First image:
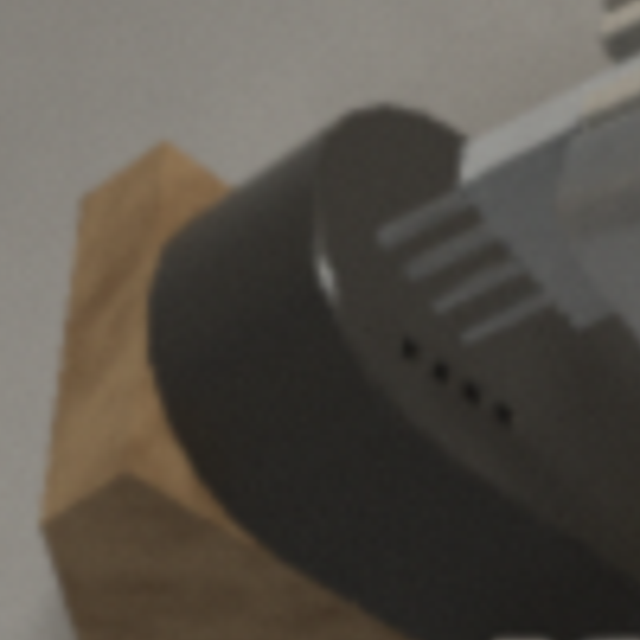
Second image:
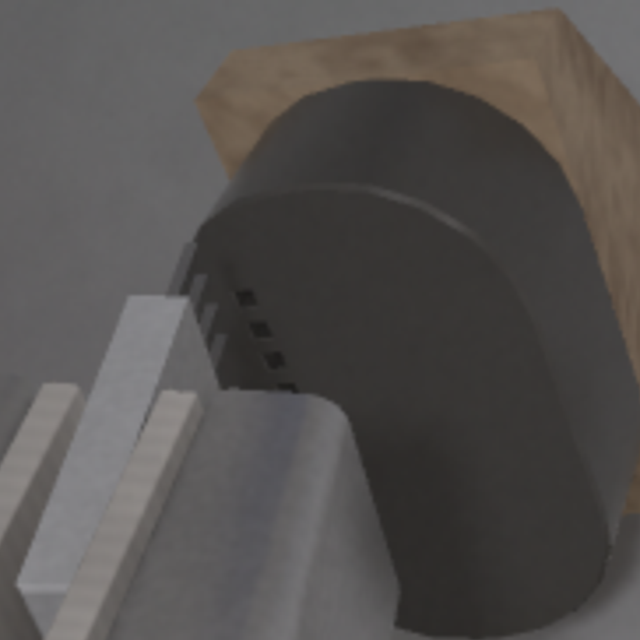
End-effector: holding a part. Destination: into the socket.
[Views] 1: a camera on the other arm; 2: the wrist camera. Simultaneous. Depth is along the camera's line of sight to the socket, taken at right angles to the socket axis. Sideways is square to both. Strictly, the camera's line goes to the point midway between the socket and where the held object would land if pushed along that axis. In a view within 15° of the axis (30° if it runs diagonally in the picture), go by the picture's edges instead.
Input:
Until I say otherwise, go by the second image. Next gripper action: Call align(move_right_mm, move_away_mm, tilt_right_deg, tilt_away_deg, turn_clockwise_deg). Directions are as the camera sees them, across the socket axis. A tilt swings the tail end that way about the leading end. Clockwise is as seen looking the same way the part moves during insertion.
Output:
align(4.8, 5.0, -8, -3, -11)
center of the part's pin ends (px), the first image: (423, 288)
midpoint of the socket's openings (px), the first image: (459, 383)
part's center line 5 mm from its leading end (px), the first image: (496, 251)
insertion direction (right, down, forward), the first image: [-0.77, 0.34, 0.54]
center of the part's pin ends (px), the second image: (208, 293)
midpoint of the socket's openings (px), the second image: (266, 346)
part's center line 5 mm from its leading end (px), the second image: (189, 346)
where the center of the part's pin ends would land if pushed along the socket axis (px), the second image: (230, 259)
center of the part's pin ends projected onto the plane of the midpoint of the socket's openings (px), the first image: (372, 319)
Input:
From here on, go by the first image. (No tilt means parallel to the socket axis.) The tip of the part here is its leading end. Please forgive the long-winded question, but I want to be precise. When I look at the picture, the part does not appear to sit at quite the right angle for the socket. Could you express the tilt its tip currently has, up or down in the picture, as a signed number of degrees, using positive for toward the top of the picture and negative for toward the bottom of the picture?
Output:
+4.1°
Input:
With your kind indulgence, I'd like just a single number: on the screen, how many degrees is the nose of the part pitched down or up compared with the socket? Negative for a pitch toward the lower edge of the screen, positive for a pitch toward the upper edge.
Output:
+4.1°
